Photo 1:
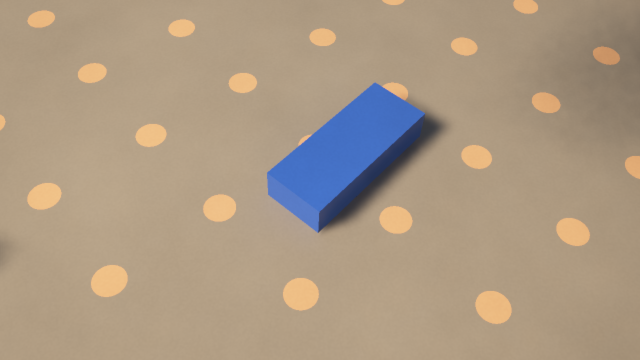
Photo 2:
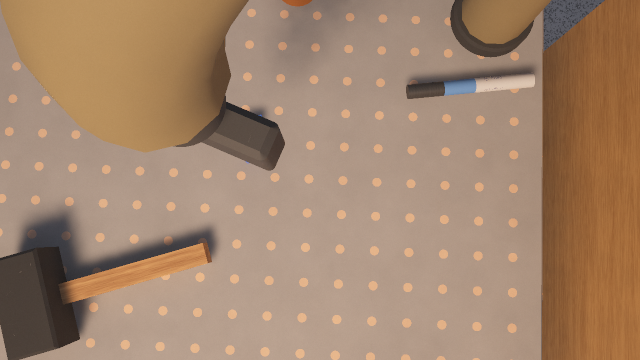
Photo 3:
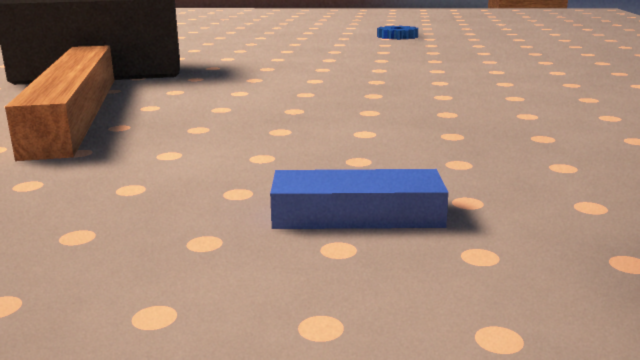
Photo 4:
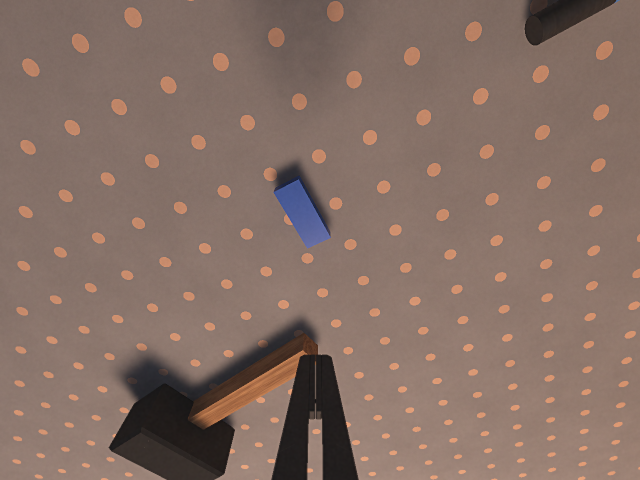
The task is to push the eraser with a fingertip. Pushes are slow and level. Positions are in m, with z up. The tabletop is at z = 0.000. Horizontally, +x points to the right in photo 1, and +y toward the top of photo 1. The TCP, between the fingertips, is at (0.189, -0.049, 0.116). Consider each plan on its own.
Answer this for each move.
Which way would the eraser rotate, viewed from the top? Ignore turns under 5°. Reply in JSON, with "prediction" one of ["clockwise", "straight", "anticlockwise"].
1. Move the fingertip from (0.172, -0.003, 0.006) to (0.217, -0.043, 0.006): {"prediction": "anticlockwise"}
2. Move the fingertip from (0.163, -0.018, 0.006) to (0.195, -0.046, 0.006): {"prediction": "anticlockwise"}
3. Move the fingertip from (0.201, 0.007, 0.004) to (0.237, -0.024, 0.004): {"prediction": "clockwise"}
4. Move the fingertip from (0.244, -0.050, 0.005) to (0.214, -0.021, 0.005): {"prediction": "anticlockwise"}
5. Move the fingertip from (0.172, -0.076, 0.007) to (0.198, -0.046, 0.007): {"prediction": "straight"}
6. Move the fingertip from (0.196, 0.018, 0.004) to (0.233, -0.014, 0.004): {"prediction": "clockwise"}
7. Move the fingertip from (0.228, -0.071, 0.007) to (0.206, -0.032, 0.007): {"prediction": "clockwise"}
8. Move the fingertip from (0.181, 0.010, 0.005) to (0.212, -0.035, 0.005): {"prediction": "anticlockwise"}
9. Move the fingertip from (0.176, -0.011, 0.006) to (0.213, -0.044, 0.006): {"prediction": "anticlockwise"}
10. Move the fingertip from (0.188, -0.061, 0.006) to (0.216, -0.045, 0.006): {"prediction": "anticlockwise"}
